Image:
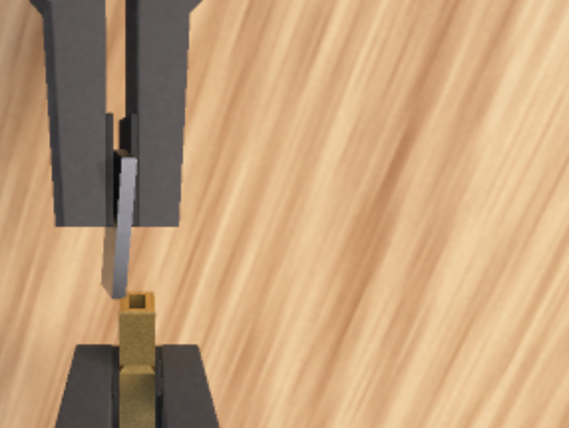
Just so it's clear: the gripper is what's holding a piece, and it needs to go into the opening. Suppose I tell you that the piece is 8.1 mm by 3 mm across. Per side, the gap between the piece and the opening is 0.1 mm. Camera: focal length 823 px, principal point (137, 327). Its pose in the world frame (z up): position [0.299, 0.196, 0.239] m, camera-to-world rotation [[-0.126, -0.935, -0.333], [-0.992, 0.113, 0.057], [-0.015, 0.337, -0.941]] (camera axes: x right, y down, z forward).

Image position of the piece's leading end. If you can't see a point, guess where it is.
(113, 292)
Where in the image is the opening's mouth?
(137, 301)
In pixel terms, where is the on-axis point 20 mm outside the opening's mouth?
(137, 207)
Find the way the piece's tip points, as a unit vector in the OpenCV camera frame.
[-0.08, 0.92, 0.39]
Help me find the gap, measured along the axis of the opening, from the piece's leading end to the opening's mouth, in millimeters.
3.3
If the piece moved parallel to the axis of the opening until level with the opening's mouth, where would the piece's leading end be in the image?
(113, 307)
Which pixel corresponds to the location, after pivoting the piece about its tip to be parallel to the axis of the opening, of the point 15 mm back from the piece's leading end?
(112, 220)
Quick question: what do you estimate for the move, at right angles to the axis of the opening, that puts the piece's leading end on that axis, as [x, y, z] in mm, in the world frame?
[-0.5, -4.9, -4.1]
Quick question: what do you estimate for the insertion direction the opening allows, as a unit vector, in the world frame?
[-0.99, 0.13, -0.03]
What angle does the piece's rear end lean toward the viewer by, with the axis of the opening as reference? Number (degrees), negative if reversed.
2
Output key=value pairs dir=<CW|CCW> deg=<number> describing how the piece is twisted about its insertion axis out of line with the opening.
dir=CCW deg=18
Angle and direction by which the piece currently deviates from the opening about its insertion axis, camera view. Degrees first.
18° counterclockwise
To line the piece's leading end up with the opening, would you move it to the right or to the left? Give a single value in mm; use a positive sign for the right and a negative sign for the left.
5.0
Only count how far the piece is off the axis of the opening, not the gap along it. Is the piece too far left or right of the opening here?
left
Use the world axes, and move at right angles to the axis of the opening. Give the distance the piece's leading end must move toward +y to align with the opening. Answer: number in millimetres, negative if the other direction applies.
-4.9
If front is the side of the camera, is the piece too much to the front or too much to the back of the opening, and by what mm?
Too much to the front, 3.9 mm.
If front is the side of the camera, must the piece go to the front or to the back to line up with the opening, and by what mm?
To the back, 3.9 mm.
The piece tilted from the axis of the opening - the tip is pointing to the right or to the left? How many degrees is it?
5° left
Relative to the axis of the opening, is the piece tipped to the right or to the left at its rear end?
right
